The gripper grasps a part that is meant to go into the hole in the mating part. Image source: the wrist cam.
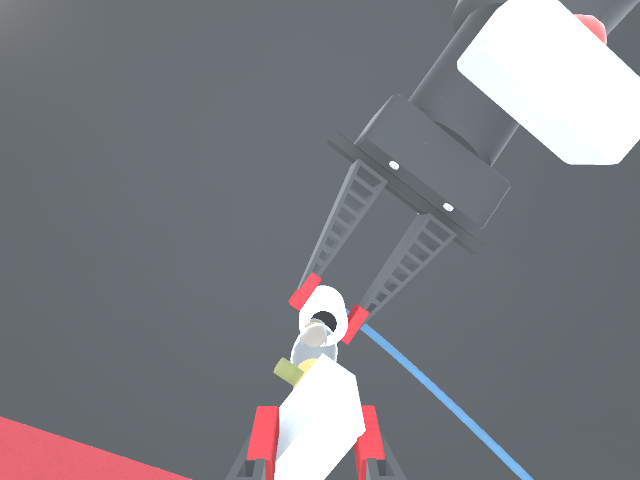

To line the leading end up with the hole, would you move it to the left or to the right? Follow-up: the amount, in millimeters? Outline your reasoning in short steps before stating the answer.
Leading end at (314, 328), hole at (323, 323)
Gap along the axis ≈ 5.3 mm
Pushed straight in, it lands at (314, 324)
Its miss has a component of 9.2 px to the left
Scale that way ≈ 2.09 px/mm
Offset = 9.2 / 2.09 = 4.4 mm
So: right, 4.4 mm
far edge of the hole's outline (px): (323, 336)
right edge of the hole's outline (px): (336, 323)
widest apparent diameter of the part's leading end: 20 px
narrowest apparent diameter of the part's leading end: 19 px
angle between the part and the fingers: 5°
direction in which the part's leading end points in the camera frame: [-0.01, -0.18, 0.98]
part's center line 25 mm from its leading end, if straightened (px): (313, 353)
